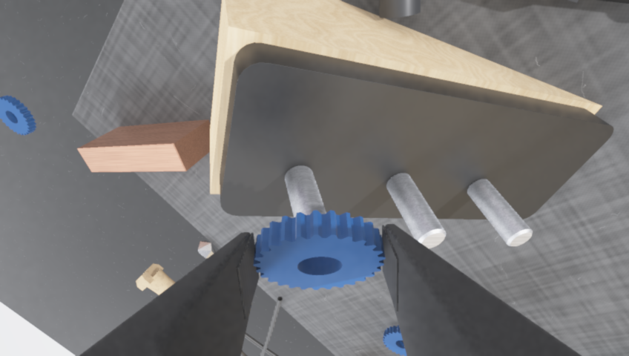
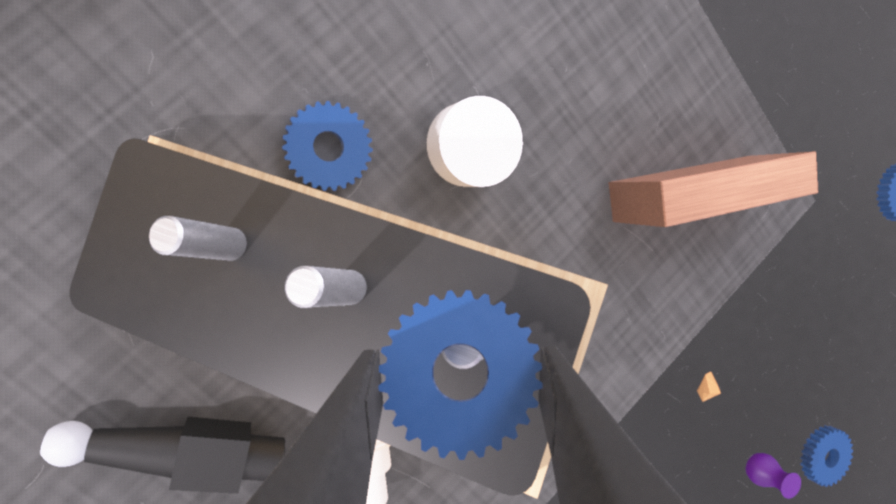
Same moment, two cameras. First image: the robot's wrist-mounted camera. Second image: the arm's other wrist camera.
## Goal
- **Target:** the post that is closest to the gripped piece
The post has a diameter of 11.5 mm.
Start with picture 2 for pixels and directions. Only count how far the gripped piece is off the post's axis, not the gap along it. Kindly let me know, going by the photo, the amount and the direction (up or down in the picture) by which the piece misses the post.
Down, 5.8 mm
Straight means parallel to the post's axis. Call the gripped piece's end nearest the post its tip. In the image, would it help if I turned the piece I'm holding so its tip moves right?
Yes
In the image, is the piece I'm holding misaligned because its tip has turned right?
No
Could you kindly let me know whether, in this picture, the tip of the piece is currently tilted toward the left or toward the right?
The tip is tilted toward the left.
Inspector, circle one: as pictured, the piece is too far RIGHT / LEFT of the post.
Right
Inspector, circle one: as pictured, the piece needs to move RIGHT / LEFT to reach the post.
Left
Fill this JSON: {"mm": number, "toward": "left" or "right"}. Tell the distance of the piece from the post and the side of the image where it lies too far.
{"mm": 0.6, "toward": "right"}
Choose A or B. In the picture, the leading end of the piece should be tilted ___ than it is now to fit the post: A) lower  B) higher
B
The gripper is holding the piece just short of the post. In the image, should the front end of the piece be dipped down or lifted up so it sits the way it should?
up
